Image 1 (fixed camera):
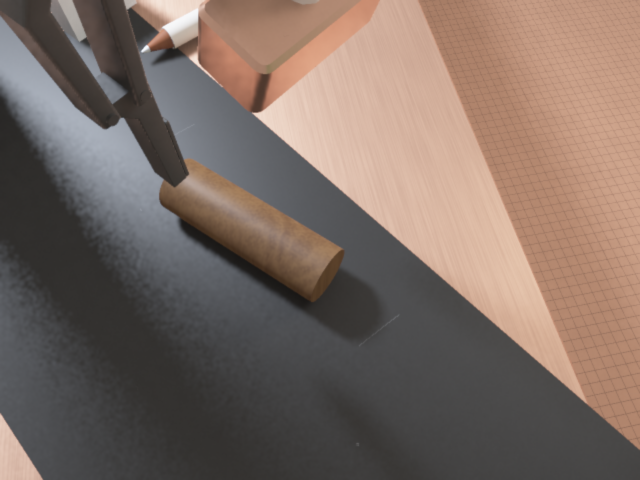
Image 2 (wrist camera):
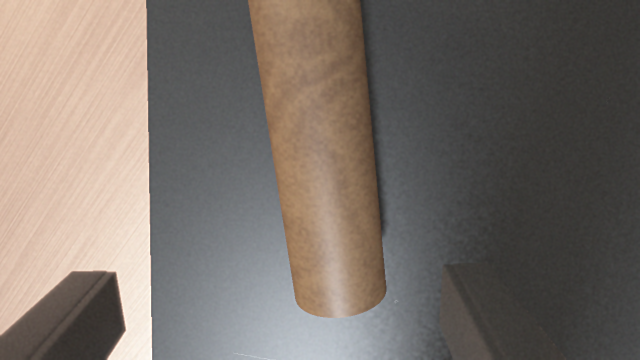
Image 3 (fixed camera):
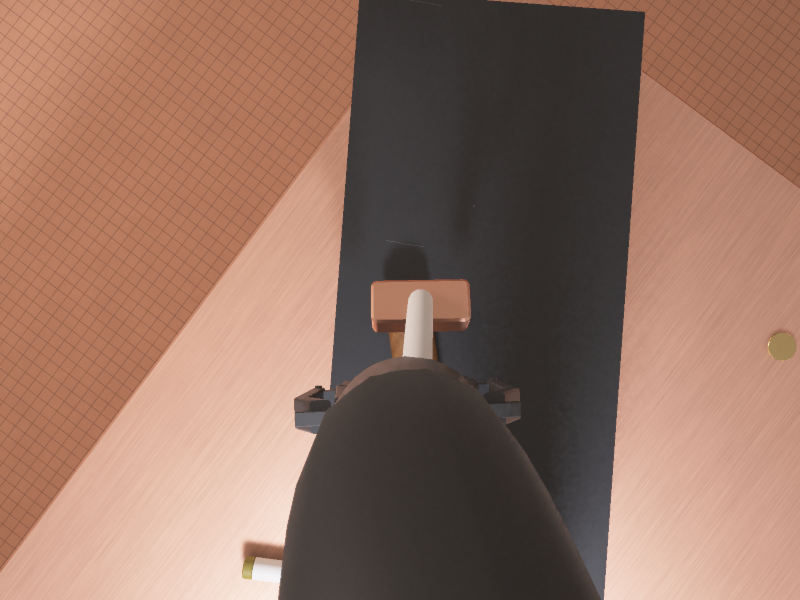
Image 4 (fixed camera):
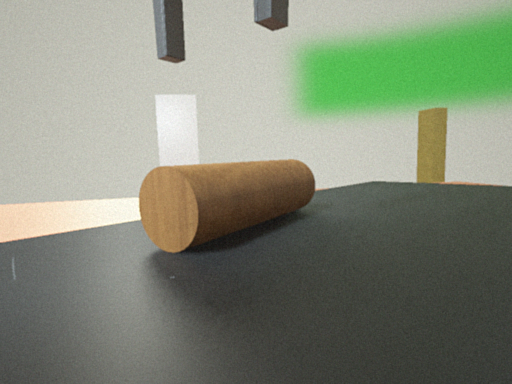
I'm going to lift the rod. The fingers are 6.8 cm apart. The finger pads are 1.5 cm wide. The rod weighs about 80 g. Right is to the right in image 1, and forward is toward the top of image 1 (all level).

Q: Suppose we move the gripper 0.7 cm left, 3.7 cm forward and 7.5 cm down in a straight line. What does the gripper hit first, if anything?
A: The rod
